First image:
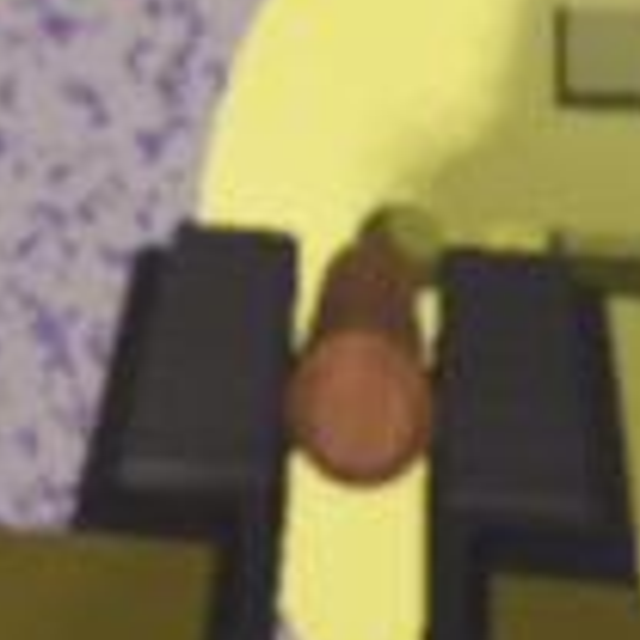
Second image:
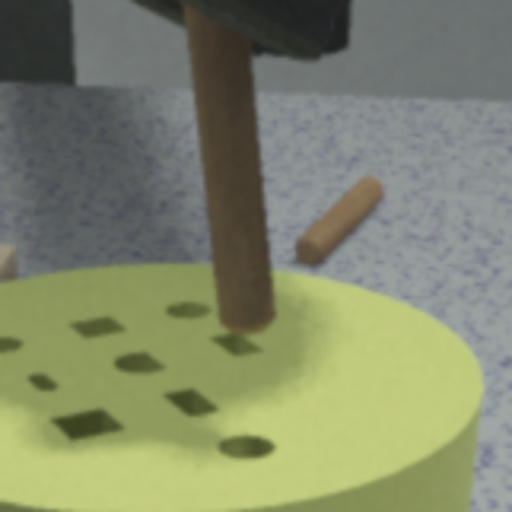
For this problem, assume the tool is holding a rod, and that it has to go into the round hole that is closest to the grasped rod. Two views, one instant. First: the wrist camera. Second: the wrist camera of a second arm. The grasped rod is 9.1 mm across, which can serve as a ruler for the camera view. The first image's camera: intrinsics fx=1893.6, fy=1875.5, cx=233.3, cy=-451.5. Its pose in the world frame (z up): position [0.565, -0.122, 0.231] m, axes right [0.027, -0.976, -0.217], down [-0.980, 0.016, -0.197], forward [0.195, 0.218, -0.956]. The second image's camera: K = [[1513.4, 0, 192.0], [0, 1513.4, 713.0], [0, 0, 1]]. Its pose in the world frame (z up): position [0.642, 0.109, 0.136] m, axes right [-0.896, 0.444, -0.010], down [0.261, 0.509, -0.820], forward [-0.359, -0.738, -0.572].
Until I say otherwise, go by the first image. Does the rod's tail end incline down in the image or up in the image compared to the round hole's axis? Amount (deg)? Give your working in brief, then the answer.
Leading end at x=368, y=288
50 mm back along its center line: x=362, y=386
If it were straight, that would be at x=256, y=422
The difference has a component of 40.3 px up in the image
At about 16.05 px/mm, that's 40.3 / 16.05 = 2.5 mm
Its tail end leans asin(2.5 / 50) = 3° that way, so its leading end points down in the image
Final answer: up, 3°

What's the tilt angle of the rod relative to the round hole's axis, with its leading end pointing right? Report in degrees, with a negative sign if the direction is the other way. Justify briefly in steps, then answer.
Leading end at x=368, y=288
50 mm back along its center line: x=362, y=386
If it were straight, that would be at x=256, y=422
The difference has a component of 104.9 px right
At about 14.91 px/mm, that's 104.9 / 14.91 = 7.0 mm
Its tail end leans asin(7.0 / 50) = 8° that way, so its leading end points left
Final answer: -8
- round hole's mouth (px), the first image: x=399, y=251
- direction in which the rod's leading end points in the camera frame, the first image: [0.08, 0.25, 0.97]
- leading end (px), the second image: x=248, y=329
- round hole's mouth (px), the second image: x=246, y=447
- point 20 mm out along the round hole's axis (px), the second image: x=247, y=331
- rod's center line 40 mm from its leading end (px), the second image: x=220, y=58
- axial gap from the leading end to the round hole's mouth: 20.2 mm
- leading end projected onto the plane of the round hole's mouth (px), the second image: x=247, y=447
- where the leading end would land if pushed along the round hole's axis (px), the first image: x=398, y=252
